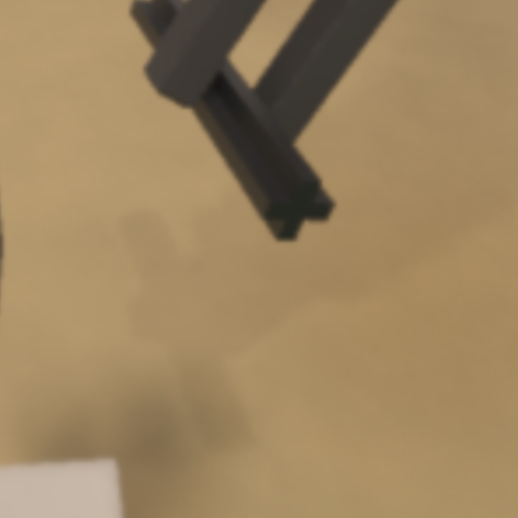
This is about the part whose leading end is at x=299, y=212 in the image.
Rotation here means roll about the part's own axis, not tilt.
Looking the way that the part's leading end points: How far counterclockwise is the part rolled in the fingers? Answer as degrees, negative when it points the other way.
-21

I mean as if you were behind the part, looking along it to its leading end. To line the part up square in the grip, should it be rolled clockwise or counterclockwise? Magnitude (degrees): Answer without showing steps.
21° counterclockwise
